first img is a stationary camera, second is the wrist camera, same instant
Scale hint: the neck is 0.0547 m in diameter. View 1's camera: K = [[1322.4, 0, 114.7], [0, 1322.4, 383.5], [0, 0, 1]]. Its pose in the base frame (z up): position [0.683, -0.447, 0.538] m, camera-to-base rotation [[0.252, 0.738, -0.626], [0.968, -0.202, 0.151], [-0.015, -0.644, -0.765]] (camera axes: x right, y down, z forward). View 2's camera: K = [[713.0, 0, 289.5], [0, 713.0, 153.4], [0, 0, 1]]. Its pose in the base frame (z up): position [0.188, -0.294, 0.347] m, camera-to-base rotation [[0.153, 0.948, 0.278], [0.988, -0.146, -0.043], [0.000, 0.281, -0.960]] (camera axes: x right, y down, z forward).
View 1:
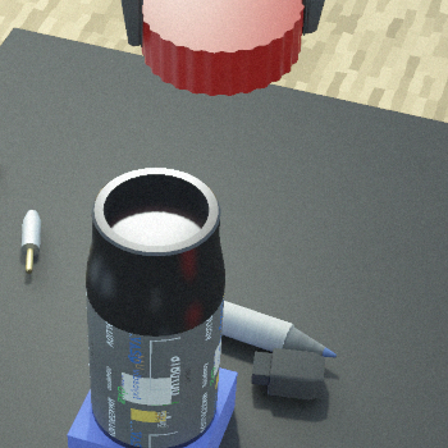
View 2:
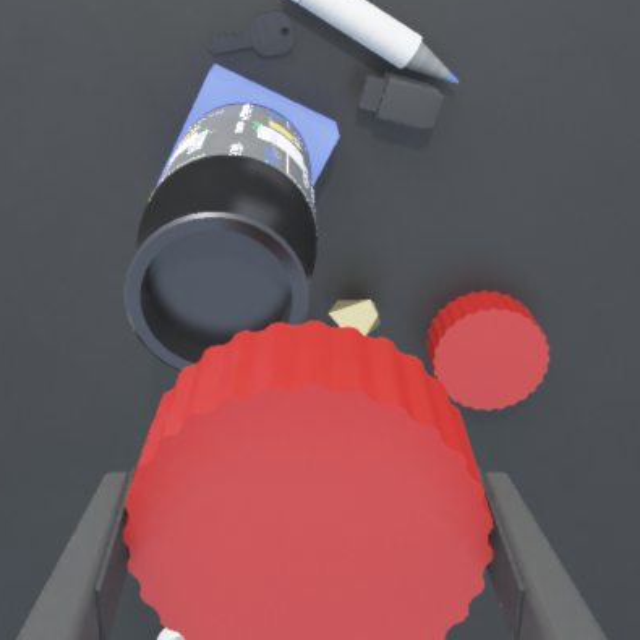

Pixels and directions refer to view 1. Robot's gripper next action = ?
Shift the held cap 23.8 mm to the left and 9.5 mm toward the viewer. Then guide it straight on.
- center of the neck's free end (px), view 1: [156, 208]
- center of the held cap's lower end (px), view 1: [220, 46]
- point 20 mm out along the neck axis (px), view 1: [156, 172]
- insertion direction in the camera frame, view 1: [0.02, 0.64, 0.76]
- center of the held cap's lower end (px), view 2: [307, 464]
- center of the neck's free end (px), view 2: [216, 300]
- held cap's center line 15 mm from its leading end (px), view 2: [306, 525]
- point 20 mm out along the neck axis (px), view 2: [208, 336]
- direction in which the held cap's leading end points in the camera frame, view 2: [0.03, -0.28, 0.96]
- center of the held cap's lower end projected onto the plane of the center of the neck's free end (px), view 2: [301, 282]
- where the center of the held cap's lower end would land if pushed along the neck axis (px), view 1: [212, 195]
